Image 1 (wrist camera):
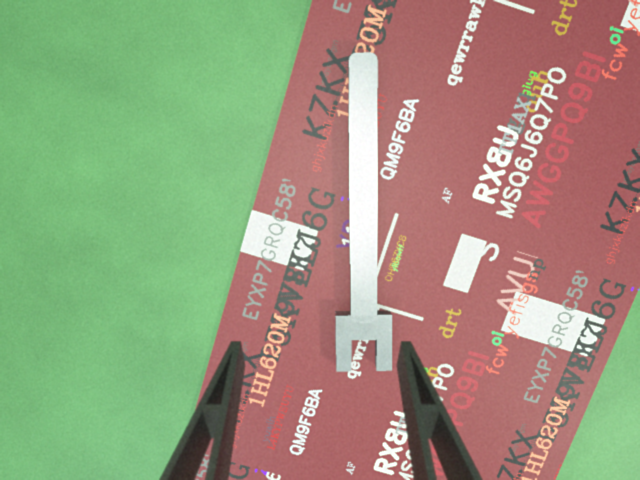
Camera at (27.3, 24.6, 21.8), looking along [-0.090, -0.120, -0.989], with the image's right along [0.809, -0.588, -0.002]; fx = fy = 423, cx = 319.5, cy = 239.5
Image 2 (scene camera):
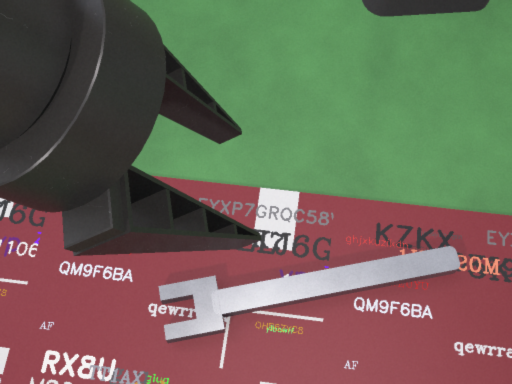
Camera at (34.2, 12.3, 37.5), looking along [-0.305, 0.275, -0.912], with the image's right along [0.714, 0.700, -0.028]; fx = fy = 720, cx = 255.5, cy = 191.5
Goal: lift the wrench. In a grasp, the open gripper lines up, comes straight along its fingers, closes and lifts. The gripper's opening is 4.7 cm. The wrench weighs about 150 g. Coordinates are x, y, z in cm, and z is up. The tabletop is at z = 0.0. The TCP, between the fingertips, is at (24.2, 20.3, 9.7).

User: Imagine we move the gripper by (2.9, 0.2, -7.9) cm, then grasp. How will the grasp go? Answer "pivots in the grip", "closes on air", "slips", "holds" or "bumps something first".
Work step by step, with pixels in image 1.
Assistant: Open fingertips: (318, 248) and (415, 248)
Their height above the table: 1.8 cm
Way in: clear.
Between the pads: nothing. They close 0.8 cm short of it.
Answer: closes on air

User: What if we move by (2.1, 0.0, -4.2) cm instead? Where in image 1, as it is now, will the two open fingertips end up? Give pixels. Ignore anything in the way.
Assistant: (304, 279) and (423, 279)

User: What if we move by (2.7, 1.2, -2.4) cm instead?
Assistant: (297, 255) and (431, 255)

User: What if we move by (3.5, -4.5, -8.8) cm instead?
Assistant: (382, 312) and (473, 312)

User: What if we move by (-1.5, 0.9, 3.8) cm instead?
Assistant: (128, 431) and (346, 432)

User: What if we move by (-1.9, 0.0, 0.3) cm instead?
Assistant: (189, 394) and (347, 394)

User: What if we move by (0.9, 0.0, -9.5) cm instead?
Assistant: (290, 268) and (380, 268)

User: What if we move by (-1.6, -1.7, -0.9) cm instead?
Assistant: (241, 407) and (382, 407)

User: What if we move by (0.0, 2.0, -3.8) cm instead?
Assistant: (229, 273) and (351, 273)
